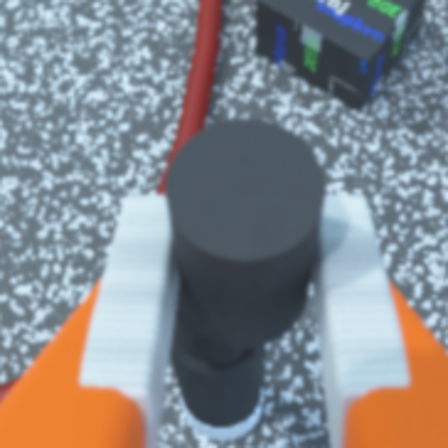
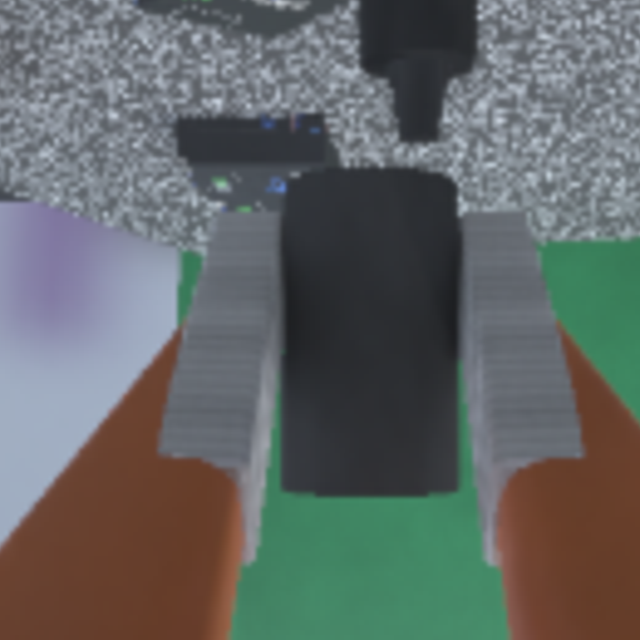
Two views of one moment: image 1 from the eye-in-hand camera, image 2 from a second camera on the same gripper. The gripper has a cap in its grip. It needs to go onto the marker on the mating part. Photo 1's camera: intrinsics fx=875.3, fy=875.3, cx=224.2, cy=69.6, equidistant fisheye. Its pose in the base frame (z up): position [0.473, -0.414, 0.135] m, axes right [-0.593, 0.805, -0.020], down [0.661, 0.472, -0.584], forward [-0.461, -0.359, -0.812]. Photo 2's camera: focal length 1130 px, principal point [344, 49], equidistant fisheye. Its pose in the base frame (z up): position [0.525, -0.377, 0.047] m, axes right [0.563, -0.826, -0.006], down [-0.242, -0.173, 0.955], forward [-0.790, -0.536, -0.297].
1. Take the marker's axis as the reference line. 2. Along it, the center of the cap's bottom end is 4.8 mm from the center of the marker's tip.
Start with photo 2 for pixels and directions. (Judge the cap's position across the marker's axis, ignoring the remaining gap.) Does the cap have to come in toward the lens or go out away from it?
out
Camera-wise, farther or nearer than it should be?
Nearer
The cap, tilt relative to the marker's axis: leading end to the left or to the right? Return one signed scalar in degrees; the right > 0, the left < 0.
0
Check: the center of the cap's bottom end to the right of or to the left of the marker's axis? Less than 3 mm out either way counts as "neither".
left
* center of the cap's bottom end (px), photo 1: [245, 289]
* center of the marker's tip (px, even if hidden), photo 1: [211, 279]
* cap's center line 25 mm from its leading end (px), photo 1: [245, 203]
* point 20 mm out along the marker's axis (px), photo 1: [205, 216]
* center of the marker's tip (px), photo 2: [418, 140]
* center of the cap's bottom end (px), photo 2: [371, 182]
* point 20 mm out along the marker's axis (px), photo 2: [419, 344]
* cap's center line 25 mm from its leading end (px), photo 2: [370, 448]
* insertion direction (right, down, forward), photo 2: [0.01, -0.95, 0.30]
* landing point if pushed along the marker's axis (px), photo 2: [371, 132]
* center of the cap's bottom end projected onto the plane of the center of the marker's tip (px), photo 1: [245, 302]
